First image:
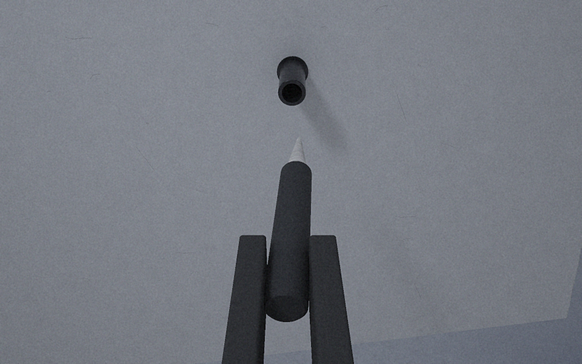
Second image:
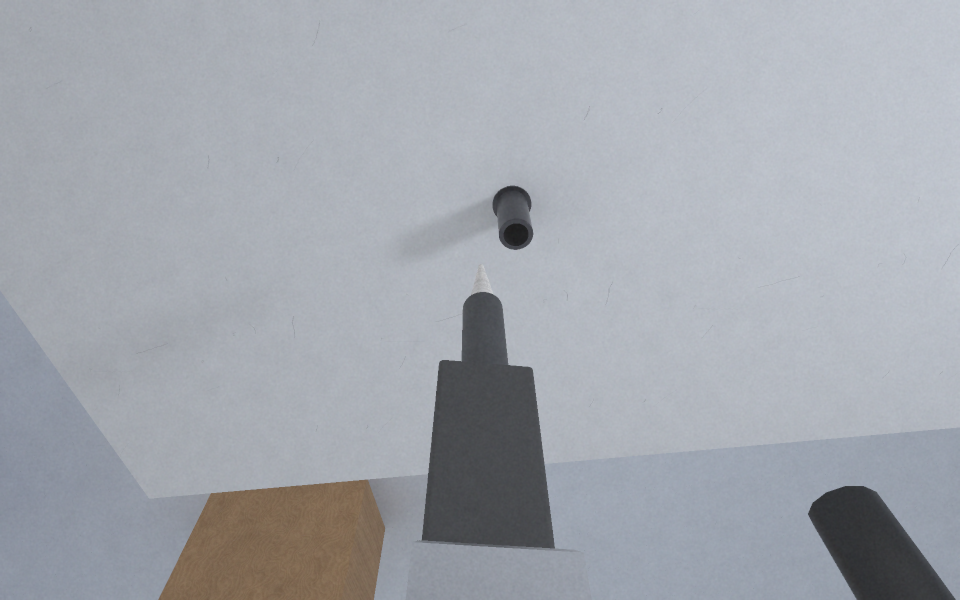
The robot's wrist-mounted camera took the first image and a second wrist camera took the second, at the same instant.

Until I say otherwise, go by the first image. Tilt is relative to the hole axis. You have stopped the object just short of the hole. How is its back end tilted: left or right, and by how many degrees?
Left, 3°

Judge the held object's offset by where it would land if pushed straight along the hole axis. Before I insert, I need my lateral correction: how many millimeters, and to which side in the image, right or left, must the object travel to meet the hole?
4.0 mm, left

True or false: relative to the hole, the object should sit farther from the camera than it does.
False

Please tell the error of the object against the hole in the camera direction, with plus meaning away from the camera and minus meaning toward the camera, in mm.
+15.1 mm
